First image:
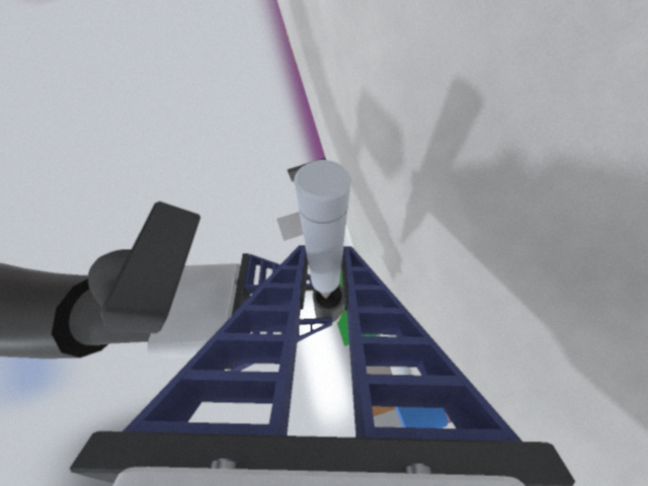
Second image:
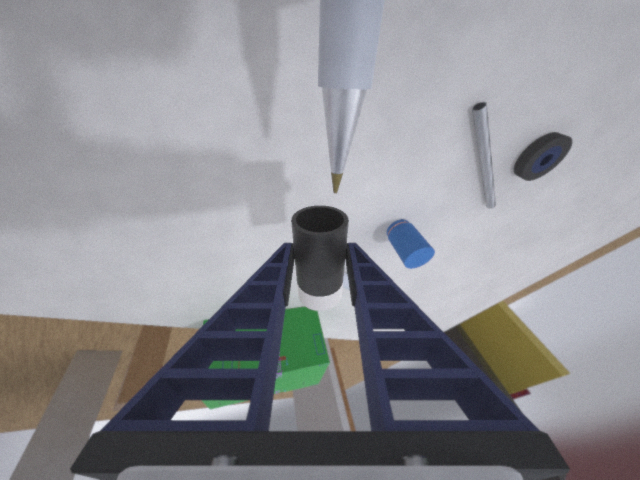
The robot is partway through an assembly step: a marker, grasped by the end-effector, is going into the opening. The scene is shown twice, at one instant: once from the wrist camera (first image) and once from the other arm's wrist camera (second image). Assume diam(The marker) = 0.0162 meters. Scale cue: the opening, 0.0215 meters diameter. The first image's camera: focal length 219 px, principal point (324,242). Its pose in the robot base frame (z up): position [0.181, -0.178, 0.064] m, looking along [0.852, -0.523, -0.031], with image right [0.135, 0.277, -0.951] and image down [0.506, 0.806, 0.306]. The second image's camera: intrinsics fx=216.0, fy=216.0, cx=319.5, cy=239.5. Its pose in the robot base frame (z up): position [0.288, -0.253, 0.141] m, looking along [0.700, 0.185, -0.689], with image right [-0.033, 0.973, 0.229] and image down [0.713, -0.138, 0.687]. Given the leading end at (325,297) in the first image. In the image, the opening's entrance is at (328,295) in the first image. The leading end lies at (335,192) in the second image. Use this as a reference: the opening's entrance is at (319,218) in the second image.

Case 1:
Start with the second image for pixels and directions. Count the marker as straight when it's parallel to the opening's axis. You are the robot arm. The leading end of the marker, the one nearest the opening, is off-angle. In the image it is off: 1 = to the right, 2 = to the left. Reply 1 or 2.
2
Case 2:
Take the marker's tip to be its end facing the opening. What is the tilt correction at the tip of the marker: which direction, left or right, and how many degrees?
Right, 2°
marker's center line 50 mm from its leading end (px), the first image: (325,268)
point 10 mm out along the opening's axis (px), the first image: (328,290)
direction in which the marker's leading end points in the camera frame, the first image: [0.02, 0.51, 0.86]
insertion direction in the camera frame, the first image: [0.00, 0.54, 0.84]
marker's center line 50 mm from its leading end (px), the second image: (350,15)
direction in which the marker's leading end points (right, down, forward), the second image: [-0.04, 0.79, 0.61]
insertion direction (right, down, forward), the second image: [0.00, 0.80, 0.60]
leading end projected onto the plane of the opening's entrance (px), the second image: (334,221)
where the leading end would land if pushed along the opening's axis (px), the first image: (325,303)
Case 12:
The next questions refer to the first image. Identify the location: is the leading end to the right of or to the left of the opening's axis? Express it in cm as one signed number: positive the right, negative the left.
-0.19
